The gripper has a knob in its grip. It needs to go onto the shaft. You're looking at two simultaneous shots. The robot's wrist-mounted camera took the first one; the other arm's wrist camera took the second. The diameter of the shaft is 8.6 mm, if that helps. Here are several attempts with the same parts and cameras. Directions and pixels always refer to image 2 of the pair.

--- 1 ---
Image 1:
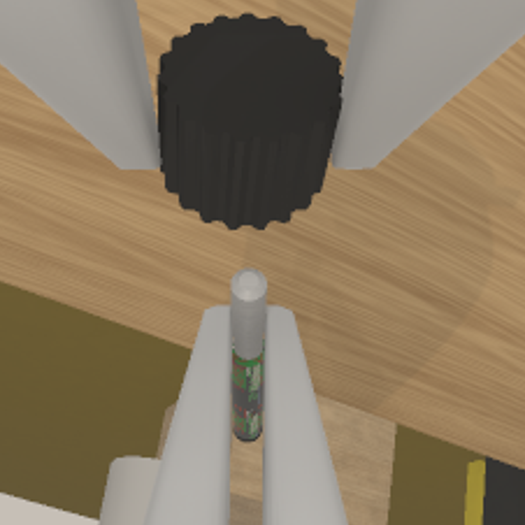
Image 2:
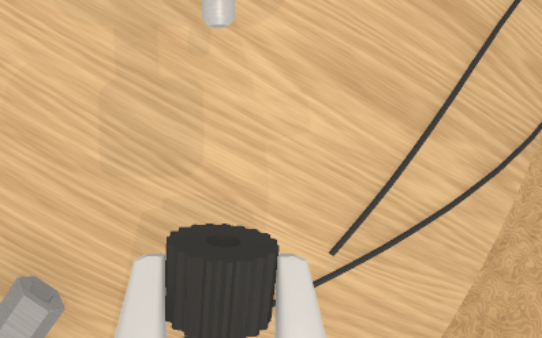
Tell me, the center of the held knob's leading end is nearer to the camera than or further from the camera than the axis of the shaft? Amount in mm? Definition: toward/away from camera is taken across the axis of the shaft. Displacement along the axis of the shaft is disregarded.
nearer, 3.6 mm
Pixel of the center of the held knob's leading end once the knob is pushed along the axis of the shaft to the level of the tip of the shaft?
(223, 23)
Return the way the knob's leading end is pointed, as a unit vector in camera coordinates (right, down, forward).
[0.06, -1.00, 0.02]

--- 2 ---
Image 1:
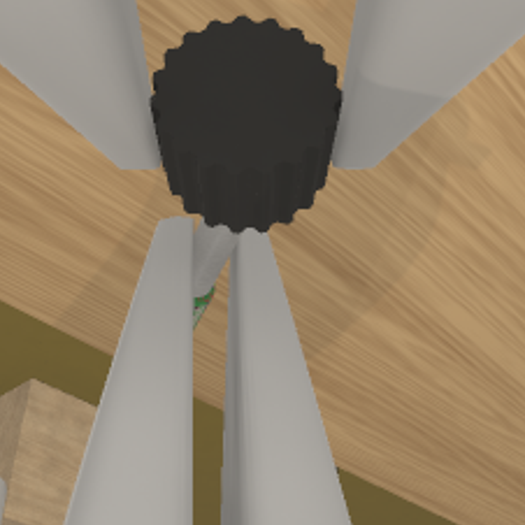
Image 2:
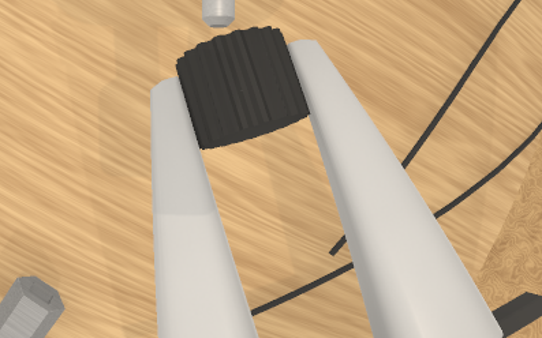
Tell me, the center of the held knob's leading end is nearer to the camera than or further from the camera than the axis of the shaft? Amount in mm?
nearer, 2.2 mm
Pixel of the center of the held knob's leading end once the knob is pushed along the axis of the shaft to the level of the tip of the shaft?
(228, 24)
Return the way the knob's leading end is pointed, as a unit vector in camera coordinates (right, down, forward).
[-0.29, -0.92, 0.26]

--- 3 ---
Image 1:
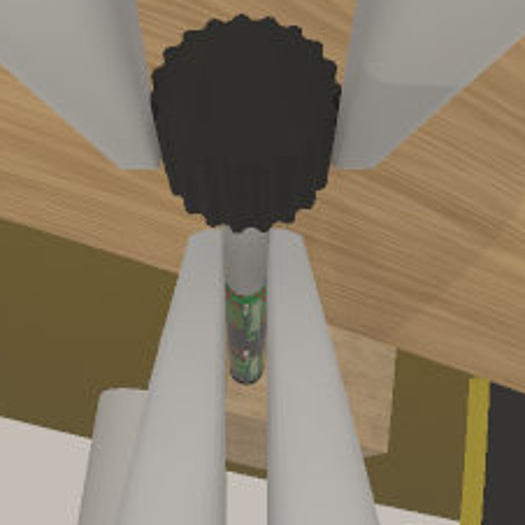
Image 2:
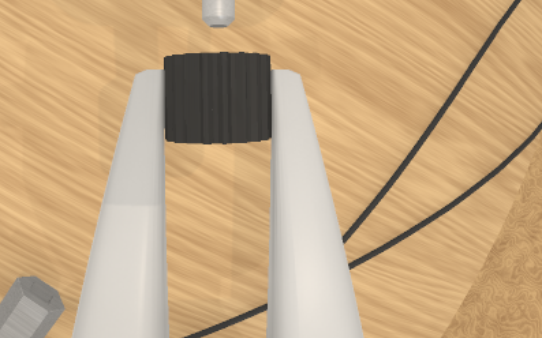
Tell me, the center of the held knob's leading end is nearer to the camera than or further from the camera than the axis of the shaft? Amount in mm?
further, 3.8 mm
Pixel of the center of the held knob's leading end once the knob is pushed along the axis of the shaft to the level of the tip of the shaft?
(217, 29)
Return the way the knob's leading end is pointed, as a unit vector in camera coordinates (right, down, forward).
[-0.02, -1.00, 0.07]

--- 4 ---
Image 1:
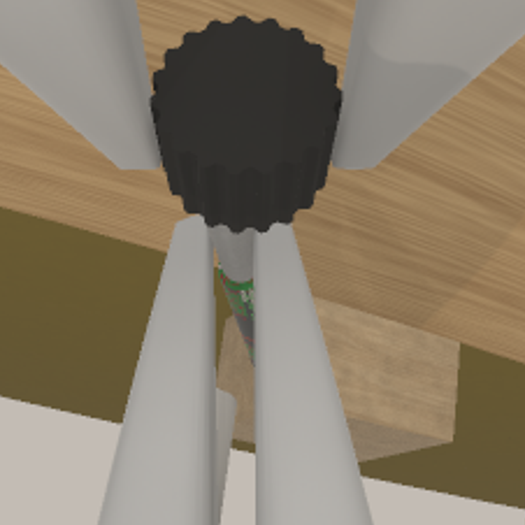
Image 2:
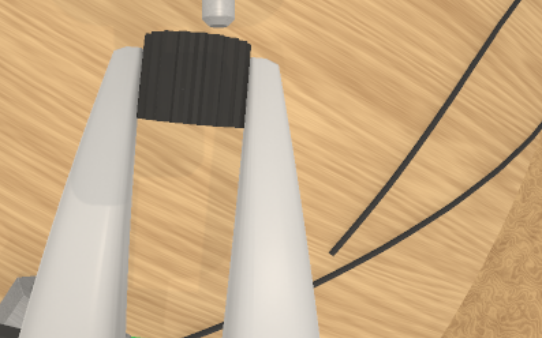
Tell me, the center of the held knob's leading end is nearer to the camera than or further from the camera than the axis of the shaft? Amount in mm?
further, 2.7 mm
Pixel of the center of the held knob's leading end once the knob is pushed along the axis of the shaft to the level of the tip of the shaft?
(198, 28)
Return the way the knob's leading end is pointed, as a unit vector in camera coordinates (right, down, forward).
[0.09, -0.99, 0.10]

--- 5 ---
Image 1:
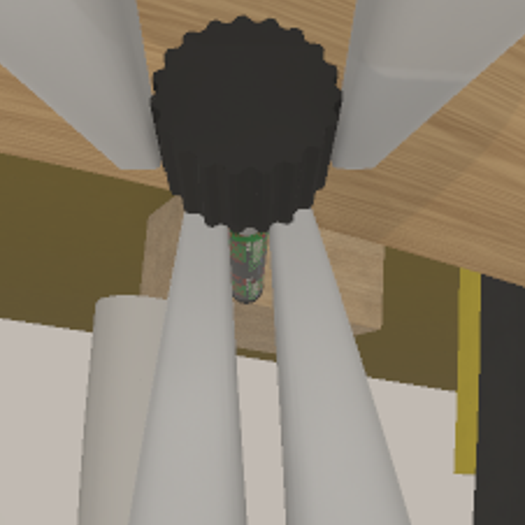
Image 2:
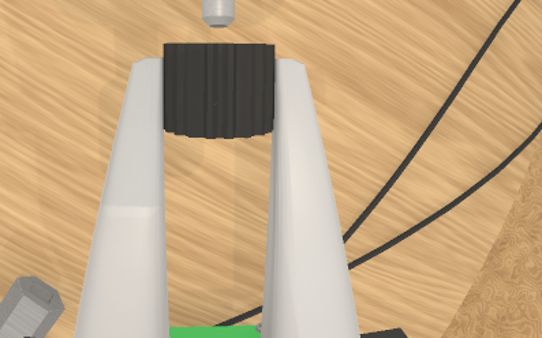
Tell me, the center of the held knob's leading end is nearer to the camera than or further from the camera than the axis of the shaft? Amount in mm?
nearer, 2.3 mm
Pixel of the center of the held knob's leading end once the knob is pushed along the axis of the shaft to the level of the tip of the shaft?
(219, 24)
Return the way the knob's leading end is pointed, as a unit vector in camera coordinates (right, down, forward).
[0.01, -1.00, -0.04]

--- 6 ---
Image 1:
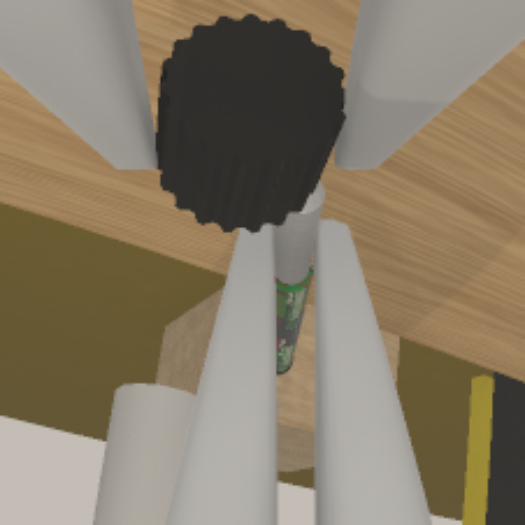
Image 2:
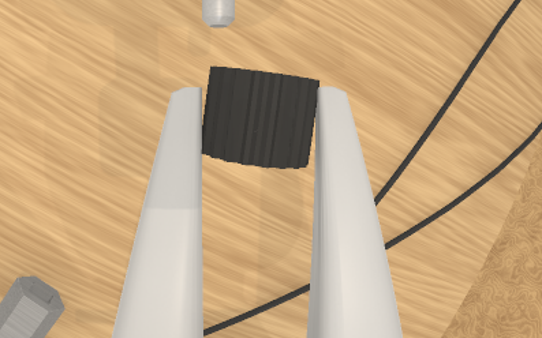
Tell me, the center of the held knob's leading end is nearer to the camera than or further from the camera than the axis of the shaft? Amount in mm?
nearer, 0.1 mm
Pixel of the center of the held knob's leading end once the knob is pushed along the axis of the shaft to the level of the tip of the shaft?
(264, 25)
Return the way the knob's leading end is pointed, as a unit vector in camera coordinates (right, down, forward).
[0.13, -0.99, 0.04]
